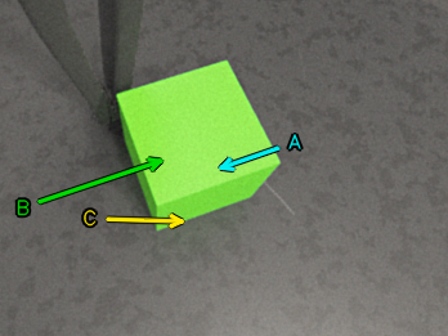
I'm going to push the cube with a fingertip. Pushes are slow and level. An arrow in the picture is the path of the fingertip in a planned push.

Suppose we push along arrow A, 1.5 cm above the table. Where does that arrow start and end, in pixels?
From [277, 148] to [221, 167]

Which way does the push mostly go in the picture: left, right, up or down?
left

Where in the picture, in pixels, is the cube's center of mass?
[189, 150]

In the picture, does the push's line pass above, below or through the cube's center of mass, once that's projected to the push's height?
Below it

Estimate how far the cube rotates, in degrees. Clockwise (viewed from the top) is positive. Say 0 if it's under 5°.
8
